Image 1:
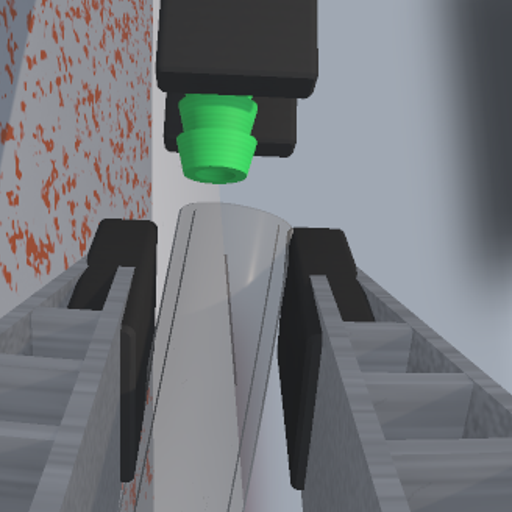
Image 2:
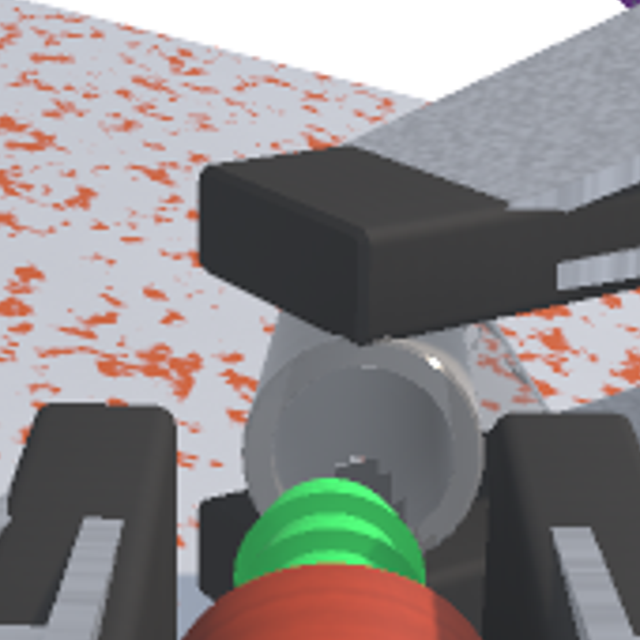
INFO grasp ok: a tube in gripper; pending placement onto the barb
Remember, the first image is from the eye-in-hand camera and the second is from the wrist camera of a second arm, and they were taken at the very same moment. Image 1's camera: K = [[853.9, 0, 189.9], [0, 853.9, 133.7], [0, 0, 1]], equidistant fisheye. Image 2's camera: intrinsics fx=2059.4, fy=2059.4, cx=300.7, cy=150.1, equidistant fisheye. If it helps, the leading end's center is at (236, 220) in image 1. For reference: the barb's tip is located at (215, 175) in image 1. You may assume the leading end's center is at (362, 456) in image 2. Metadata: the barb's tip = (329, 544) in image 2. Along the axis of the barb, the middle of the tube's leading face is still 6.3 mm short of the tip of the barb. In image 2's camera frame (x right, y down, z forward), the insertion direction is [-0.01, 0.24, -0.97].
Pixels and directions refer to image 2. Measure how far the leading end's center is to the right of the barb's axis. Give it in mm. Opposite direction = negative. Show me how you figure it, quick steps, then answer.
Leading end at (362, 456), barb at (329, 544)
Gap along the axis ≈ 6.3 mm
Pushed straight on, it lands at (364, 498)
Its miss has a component of 37.2 px to the right
Scale that way ≈ 17.66 px/mm
Offset = 37.2 / 17.66 = 2.1 mm
=> 2.1

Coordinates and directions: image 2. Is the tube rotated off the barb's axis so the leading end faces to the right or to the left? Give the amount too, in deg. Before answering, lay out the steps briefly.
Leading end at (362, 456)
30 mm back along its center line: (368, 354)
If it were straight, that would be at (354, 300)
The difference has a component of 12.6 px to the right
At about 13.64 px/mm, that's 12.6 / 13.64 = 0.9 mm
Its rear end leans asin(0.9 / 30) = 2° that way, so its leading end points to the left
=> 2 degrees left

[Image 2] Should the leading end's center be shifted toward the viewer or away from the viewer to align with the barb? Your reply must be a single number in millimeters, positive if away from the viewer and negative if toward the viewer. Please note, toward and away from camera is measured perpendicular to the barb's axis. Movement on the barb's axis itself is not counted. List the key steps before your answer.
Image 2: leading end at (362, 456), barb at (329, 544)
Image 1: leading end at (236, 220), barb at (215, 175)
Let g be the gap along the axis, d the offset away from image 2's camera, and s the offset to the right in image 2
s ≈ 2.1 mm
In image 2 it looks 5.2 mm out along the axis: 0.42 g - 0.91 d + 0.02 s = 5.2
In image 1 it looks 5.5 mm out along the axis: 0.96 g - 0.02 d - 0.28 s = 5.5
Solving: g = 6.3 mm, d = -2.8 mm
=> 2.8

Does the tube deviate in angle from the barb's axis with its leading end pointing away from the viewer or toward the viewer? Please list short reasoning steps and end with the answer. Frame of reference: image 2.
Leading end at (362, 456)
30 mm back along its center line: (368, 354)
If it were straight, that would be at (354, 300)
The difference has a component of 53.2 px away from the viewer
At about 12.9 px/mm, that's 53.2 / 12.9 = 4.1 mm
Its rear end leans asin(4.1 / 30) = 8° that way, so its leading end points toward the viewer
=> toward

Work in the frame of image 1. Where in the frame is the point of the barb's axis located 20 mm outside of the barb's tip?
(207, 330)

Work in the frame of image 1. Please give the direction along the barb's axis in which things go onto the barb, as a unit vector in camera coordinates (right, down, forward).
[0.05, -0.94, 0.33]

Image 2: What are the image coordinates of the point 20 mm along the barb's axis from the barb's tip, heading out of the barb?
(327, 417)

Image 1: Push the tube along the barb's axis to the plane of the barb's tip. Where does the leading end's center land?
(238, 171)

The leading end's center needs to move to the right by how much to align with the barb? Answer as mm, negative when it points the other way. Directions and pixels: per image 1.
-2.9

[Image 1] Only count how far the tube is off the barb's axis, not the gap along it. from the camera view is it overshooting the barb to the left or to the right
to the right
